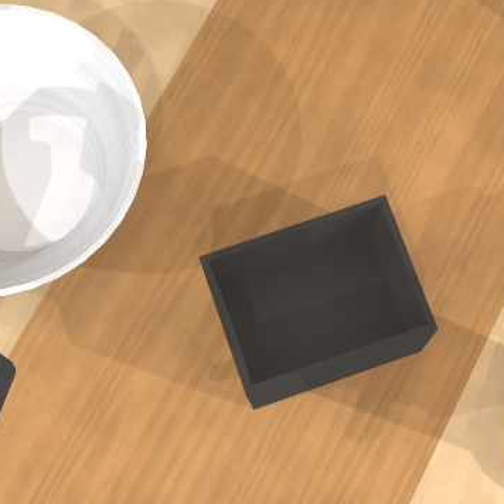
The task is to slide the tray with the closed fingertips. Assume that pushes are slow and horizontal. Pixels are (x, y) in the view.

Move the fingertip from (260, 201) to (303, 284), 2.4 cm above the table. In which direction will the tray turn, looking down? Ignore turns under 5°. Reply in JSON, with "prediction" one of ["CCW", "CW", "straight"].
{"prediction": "straight"}
